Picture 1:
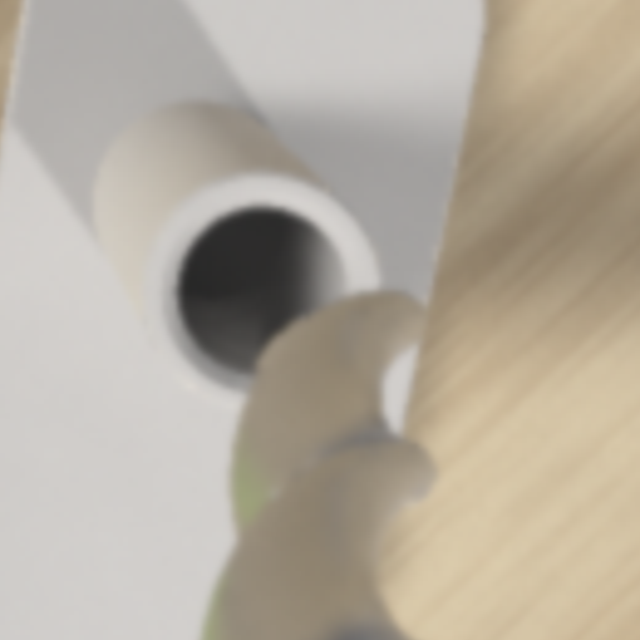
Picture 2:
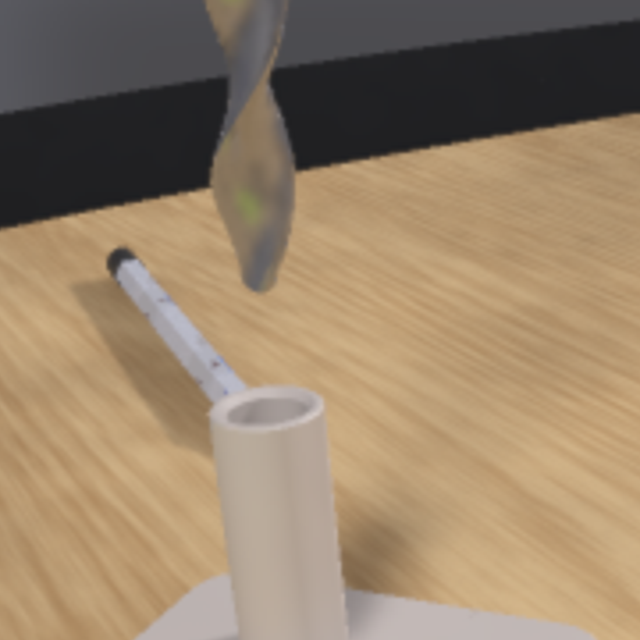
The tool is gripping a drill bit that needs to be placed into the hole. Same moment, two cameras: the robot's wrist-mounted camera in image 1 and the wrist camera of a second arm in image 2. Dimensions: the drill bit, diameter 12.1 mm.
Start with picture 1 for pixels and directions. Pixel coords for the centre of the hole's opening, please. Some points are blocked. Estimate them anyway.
[264, 294]
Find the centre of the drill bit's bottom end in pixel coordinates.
[342, 344]
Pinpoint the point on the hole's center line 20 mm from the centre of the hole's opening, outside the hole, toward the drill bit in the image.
[305, 348]
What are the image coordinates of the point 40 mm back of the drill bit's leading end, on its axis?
[328, 556]
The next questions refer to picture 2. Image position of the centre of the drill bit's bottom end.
[258, 273]
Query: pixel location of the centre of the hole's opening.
[266, 406]
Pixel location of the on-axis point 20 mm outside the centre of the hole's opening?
[253, 276]
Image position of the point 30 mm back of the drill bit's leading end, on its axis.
[248, 78]
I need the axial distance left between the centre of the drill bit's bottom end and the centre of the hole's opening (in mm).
19.6 mm
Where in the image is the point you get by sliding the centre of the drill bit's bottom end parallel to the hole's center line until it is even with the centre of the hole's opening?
[270, 399]
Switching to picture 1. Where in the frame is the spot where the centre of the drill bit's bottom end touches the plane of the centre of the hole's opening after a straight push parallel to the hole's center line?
[299, 291]
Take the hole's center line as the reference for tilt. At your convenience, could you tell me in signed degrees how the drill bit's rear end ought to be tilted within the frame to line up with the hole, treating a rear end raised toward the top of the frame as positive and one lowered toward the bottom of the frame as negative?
+5°
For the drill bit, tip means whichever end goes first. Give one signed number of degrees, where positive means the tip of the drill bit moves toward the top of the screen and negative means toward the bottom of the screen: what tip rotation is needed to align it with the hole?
-5
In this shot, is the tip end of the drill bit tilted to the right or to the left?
It's tilted to the right.
